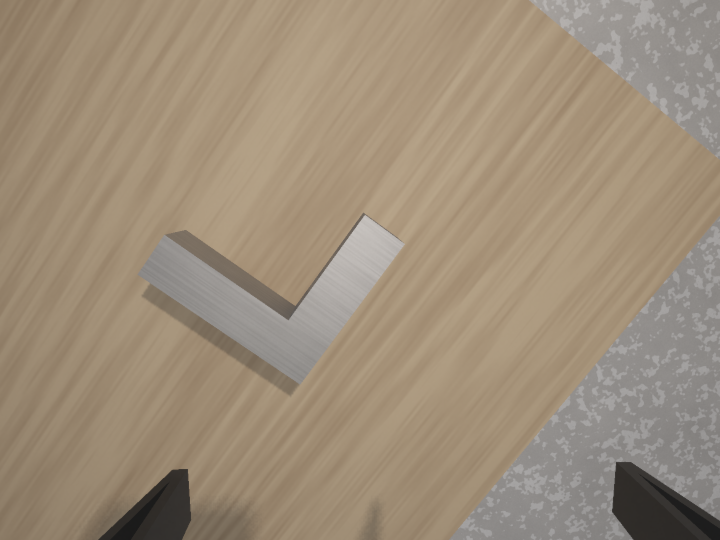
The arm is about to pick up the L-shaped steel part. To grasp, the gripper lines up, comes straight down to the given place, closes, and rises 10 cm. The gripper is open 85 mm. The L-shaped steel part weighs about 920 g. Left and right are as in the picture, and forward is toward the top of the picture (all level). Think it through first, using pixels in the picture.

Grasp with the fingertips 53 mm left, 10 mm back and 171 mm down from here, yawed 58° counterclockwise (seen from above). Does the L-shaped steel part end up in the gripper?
Open fingertips: [233, 383] and [312, 254]
Their height above the table: 5 mm
Way in: clear.
The fingers overlap it by 26 mm from their tips.
Width at the pads: 24 mm
Once gripped, the pads press on it head-on.
Weight: about 920 g
Center of mass: [283, 293], 18 mm horizontally from the middle of where it's gripped
The pads can hold that.
Answer: Yes.
